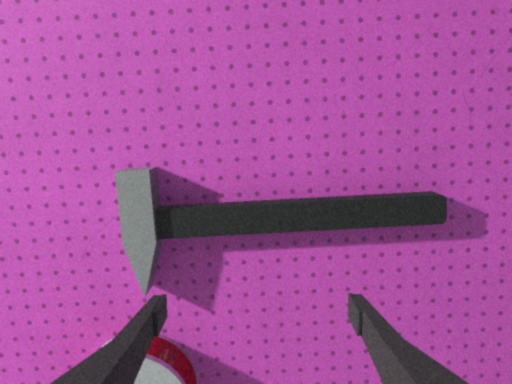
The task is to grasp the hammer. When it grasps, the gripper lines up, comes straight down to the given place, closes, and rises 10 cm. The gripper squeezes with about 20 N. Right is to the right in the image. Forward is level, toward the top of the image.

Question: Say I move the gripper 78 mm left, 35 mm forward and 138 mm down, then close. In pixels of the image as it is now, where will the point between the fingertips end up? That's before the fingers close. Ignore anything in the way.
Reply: [144, 172]

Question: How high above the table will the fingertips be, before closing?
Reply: 10 mm

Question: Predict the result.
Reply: It's held firmly, and lifts cleanly.
